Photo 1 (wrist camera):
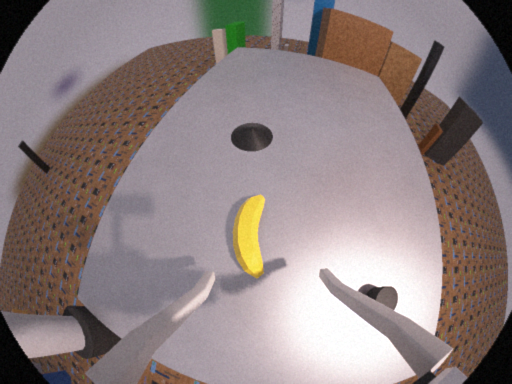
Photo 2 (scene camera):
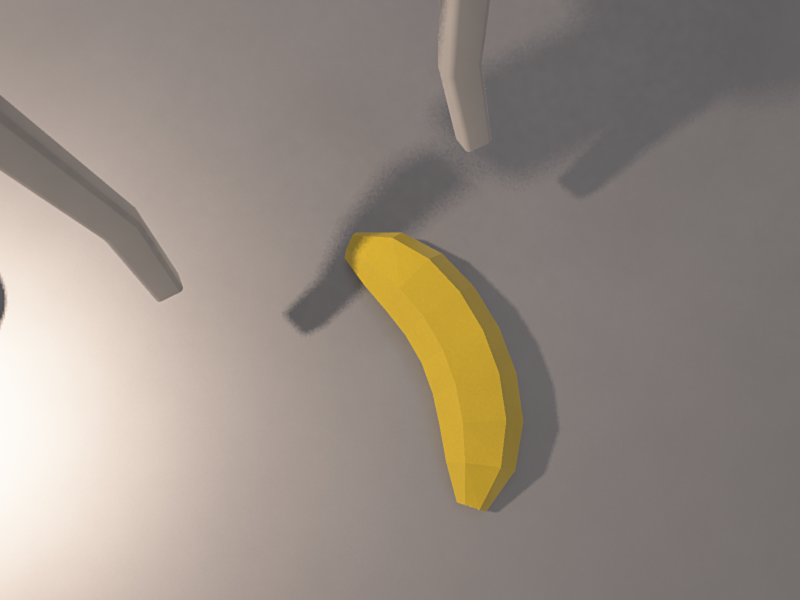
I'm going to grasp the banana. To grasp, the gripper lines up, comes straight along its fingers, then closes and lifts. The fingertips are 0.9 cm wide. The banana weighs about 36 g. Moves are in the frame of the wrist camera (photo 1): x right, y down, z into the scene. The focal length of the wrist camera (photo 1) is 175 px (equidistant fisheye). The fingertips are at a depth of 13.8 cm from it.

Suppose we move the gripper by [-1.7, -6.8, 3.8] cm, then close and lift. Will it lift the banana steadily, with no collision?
No.
